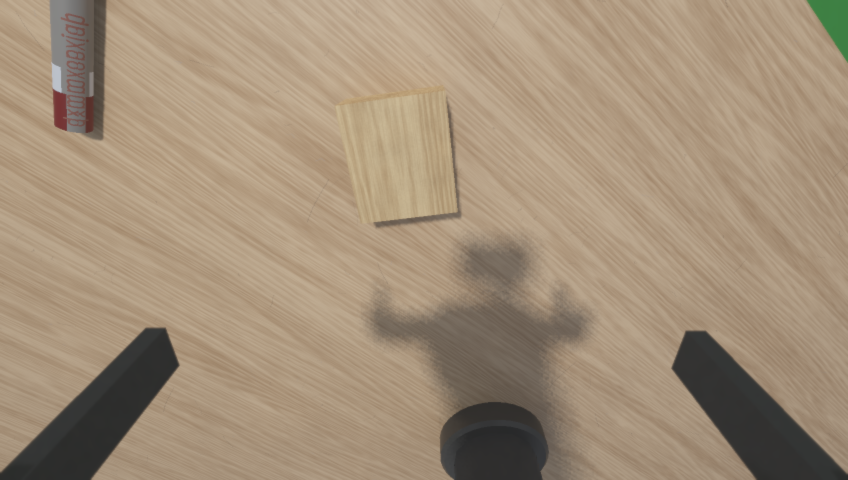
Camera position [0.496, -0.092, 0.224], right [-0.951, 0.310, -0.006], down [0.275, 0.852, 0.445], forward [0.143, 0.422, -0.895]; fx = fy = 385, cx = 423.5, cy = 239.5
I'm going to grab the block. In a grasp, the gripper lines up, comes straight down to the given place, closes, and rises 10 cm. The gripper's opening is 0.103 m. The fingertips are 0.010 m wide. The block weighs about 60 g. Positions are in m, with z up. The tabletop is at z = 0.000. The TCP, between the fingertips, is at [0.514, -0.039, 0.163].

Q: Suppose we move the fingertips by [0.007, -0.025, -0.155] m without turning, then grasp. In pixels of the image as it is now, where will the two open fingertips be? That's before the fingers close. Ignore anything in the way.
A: [303, 116] and [493, 116]

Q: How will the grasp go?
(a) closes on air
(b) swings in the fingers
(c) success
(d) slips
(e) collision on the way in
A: c

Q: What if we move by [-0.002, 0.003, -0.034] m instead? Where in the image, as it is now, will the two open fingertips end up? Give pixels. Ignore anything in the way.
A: [255, 270] and [613, 272]

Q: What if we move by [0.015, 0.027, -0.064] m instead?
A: [277, 293] and [542, 294]
